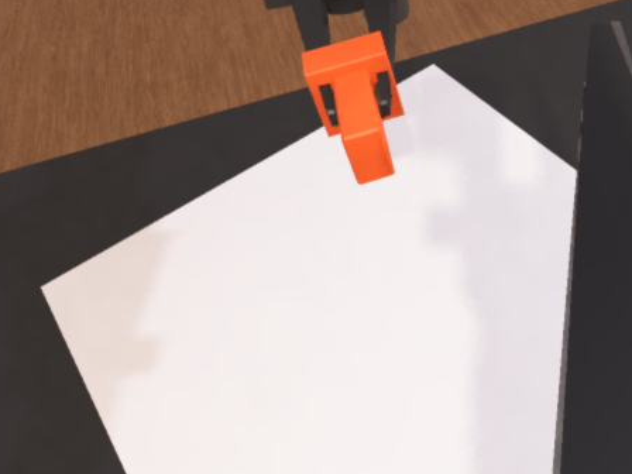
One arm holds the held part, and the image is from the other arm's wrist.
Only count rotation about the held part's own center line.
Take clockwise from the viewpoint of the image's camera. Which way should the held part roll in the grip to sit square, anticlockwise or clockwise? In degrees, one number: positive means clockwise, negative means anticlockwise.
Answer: 5.6
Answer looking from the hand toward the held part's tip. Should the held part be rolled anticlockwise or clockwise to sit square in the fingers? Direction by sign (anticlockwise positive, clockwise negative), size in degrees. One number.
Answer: 5.6
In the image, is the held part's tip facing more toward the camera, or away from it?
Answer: toward
